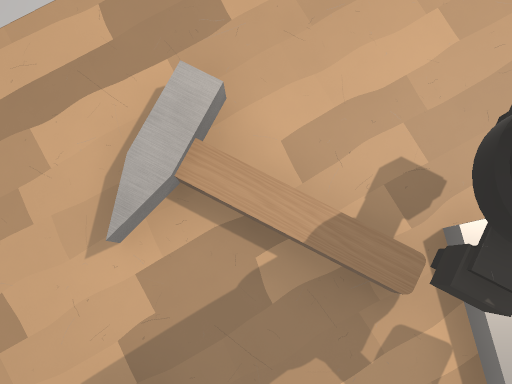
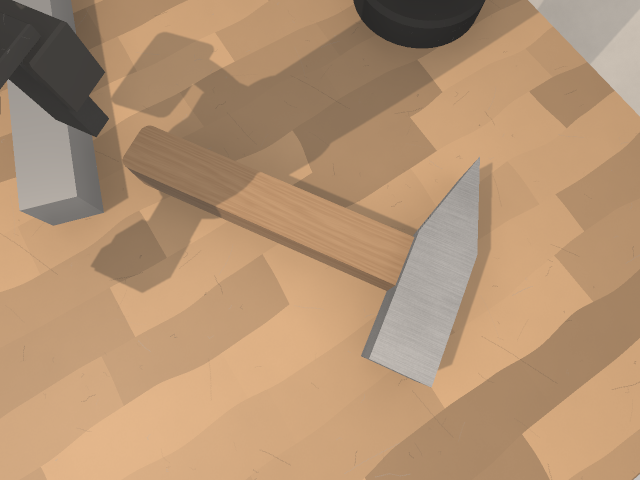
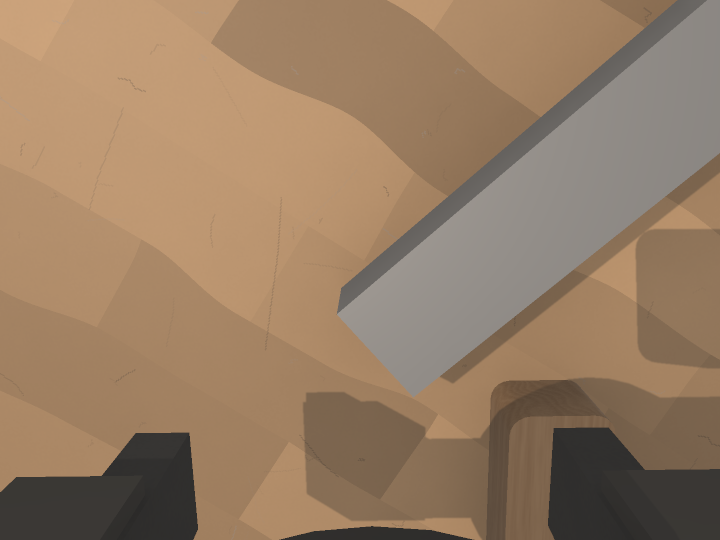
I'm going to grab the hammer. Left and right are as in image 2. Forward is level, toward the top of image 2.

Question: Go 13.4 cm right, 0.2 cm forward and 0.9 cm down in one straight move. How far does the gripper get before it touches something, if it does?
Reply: All the way
